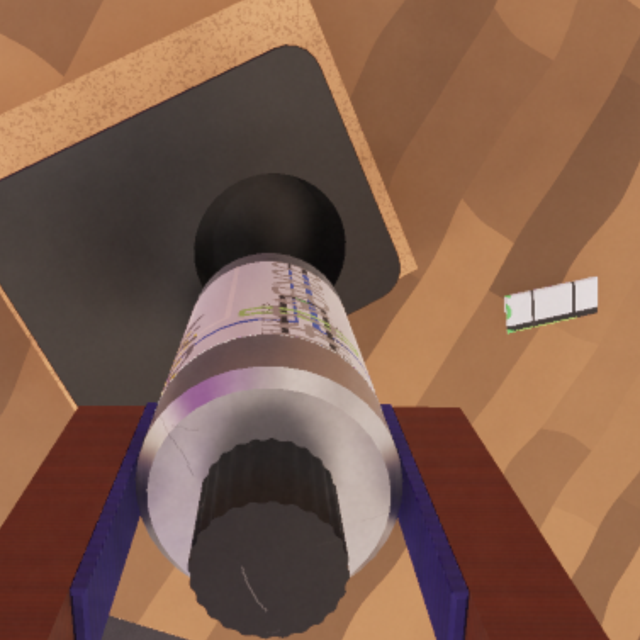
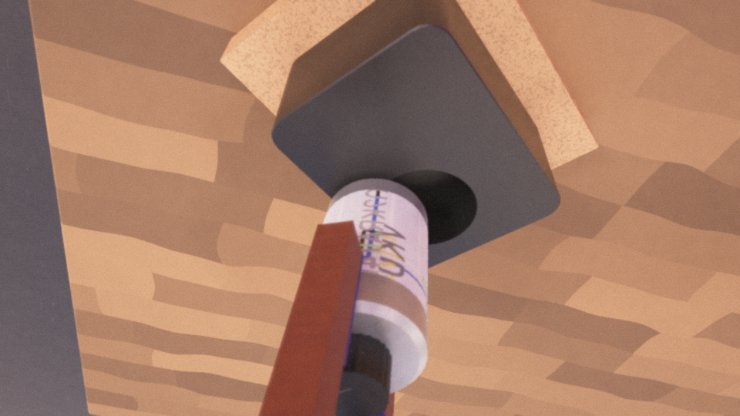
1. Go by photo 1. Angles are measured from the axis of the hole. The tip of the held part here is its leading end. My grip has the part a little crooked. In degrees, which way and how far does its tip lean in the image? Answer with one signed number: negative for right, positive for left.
-11°
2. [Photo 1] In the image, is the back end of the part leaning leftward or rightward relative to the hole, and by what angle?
Leftward, 11°
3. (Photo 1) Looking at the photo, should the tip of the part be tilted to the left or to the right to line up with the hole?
To the left.
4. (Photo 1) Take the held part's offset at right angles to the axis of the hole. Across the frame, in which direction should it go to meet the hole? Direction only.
right
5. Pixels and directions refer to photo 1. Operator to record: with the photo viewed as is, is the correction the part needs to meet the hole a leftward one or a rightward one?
Rightward
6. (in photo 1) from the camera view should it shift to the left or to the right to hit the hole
to the right
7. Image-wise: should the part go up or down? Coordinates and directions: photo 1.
Up
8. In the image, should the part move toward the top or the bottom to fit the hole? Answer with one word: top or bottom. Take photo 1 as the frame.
top
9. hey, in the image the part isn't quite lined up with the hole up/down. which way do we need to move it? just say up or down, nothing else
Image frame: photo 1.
up
